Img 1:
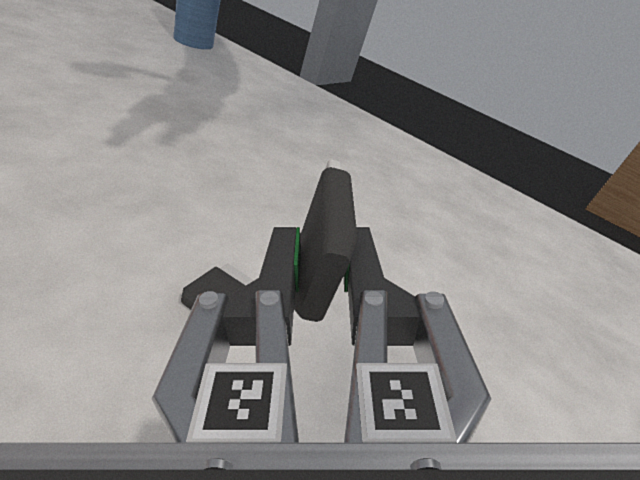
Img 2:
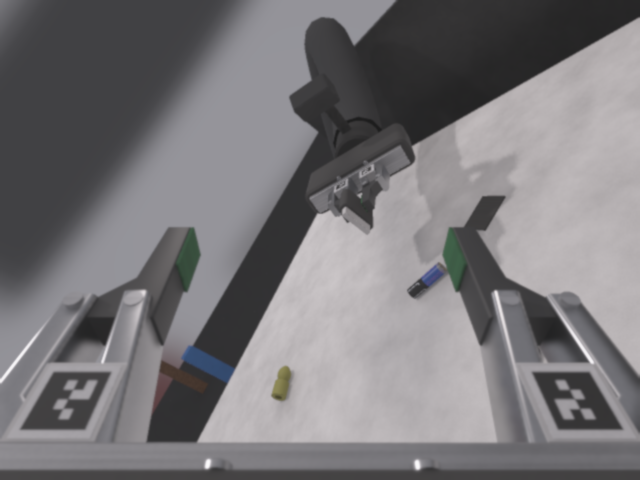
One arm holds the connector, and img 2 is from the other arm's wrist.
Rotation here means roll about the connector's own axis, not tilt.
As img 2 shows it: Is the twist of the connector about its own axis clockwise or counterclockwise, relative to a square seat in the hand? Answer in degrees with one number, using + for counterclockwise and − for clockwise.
17
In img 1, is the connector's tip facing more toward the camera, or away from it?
Away
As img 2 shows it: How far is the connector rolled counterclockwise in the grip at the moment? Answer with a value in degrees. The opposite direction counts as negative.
17
